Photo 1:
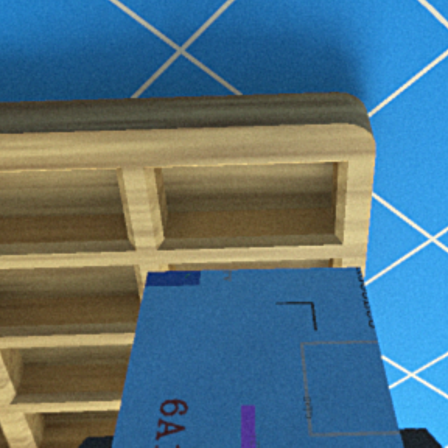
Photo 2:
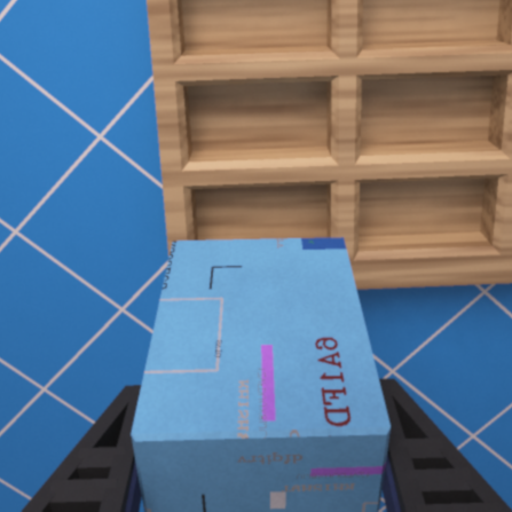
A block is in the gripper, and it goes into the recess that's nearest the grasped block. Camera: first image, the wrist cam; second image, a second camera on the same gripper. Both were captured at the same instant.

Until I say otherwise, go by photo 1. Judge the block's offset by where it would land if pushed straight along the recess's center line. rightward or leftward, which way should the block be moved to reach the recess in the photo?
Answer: leftward
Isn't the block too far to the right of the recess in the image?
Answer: Yes
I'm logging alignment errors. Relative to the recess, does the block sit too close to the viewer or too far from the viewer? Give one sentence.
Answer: It sits too far from the viewer.
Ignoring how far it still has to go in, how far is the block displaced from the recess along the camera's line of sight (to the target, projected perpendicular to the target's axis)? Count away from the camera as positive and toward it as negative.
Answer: +1.6 mm
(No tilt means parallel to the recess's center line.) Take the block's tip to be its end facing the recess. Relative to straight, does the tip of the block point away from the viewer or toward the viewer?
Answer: away
